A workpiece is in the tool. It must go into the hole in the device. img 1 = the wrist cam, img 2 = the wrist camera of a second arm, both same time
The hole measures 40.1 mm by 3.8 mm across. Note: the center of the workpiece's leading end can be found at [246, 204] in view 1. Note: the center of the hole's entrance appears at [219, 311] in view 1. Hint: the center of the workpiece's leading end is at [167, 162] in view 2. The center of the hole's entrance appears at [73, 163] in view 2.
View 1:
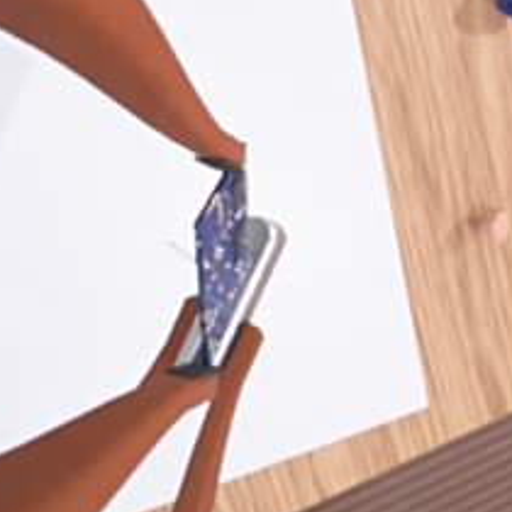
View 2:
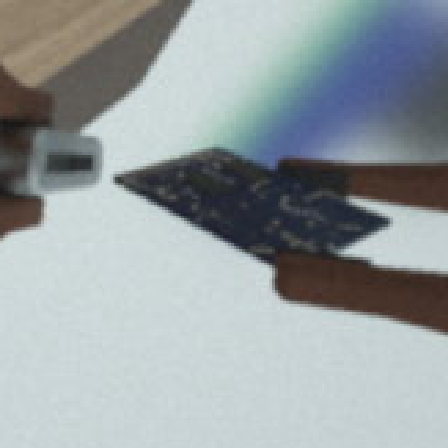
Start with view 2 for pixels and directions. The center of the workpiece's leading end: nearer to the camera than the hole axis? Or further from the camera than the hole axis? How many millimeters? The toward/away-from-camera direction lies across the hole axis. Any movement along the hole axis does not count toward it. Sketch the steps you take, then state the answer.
View 2: leading end at [167, 162], hole at [73, 163]
View 1: leading end at [246, 204], hole at [219, 311]
Let g be the gap along the axis, d the offset away from view 2's camera, and s the offset downward in view 2
s ≈ -2.4 mm
In view 2 it looks 22.6 mm out along the axis: 0.97 g + 0.24 d = 22.6
In view 1 it looks -27.7 mm across the axis (down is positive): -0.81 d + 0.59 s = -27.7
Solving: g = 15.3 mm, d = 32.4 mm
So: 32.4 mm further
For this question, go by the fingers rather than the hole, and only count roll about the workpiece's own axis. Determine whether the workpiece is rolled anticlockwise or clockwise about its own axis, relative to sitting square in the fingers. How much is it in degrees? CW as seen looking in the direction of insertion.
2° anticlockwise
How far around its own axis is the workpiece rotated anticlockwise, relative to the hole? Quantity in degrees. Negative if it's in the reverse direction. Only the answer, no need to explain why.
19
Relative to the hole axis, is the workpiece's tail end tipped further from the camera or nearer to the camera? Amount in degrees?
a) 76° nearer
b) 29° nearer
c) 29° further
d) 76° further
b
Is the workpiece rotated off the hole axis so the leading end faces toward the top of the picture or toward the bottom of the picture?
up
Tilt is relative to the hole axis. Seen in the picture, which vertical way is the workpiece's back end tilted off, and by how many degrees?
Down, 16°
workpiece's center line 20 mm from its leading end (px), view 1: [229, 240]
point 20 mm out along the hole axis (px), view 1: [195, 314]
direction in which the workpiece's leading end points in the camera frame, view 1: [0.28, -0.41, 0.87]
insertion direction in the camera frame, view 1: [0.36, 0.15, 0.92]
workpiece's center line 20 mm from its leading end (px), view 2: [236, 194]
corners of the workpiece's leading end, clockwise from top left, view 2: [112, 175], [216, 145], [215, 151], [111, 181]
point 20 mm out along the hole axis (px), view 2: [170, 174]
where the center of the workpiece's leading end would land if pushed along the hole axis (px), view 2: [105, 155]
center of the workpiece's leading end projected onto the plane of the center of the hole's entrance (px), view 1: [260, 209]
